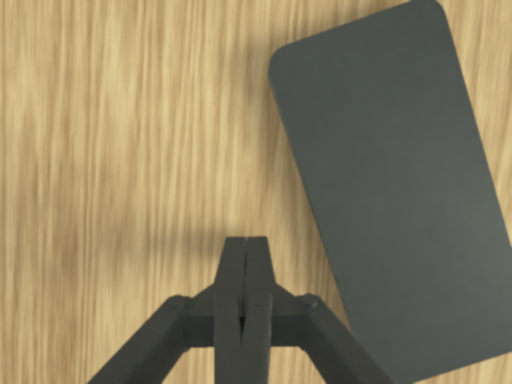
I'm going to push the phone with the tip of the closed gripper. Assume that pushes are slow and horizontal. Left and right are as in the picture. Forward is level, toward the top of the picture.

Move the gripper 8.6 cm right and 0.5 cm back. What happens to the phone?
It slides, and turns counterclockwise by about 35° (seen from above).

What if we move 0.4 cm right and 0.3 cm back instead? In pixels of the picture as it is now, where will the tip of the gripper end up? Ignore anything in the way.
[255, 256]
